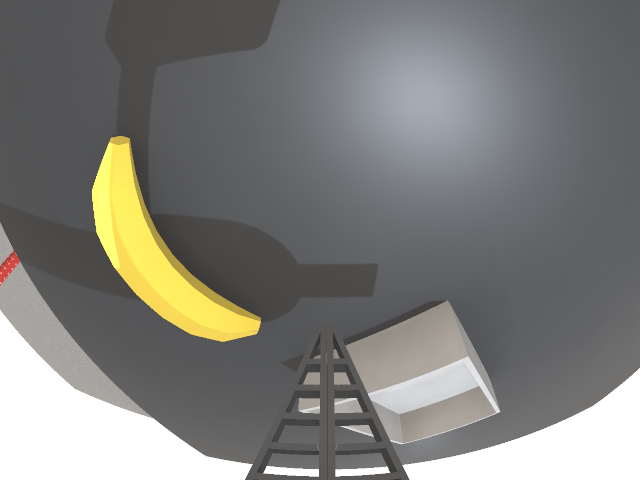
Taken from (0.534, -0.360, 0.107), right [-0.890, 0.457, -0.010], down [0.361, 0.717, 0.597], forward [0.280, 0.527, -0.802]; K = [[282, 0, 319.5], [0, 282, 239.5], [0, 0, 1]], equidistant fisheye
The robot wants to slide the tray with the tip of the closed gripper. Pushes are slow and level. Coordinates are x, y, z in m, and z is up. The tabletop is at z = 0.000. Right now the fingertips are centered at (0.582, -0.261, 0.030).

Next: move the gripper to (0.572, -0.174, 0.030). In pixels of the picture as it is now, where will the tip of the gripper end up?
(395, 387)

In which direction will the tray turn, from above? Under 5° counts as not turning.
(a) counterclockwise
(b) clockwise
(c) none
c

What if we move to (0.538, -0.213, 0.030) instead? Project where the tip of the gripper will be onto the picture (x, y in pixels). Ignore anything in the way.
(434, 349)
